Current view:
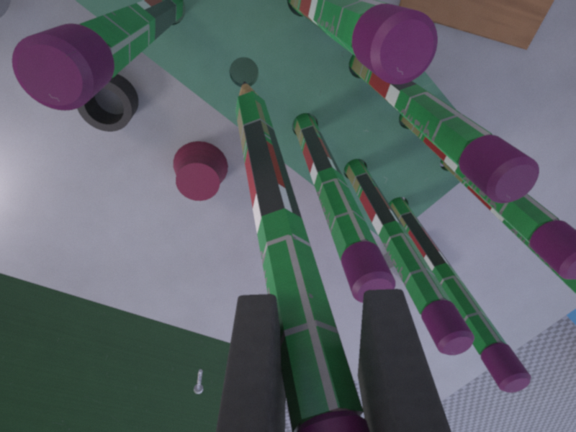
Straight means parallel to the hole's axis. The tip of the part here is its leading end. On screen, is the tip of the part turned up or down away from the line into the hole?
up
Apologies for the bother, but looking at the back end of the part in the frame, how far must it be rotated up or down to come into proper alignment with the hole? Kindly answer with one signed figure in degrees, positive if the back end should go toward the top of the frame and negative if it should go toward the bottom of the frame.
+7.8°
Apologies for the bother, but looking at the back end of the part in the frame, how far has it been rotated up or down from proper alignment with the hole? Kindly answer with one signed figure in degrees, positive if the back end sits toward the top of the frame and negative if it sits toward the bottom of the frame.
-7.8°
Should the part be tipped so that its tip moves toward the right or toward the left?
Its tip should move toward the right.
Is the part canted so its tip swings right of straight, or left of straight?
Left
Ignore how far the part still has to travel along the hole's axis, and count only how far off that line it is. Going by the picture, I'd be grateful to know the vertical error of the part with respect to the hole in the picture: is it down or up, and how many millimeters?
Up, 1.1 mm
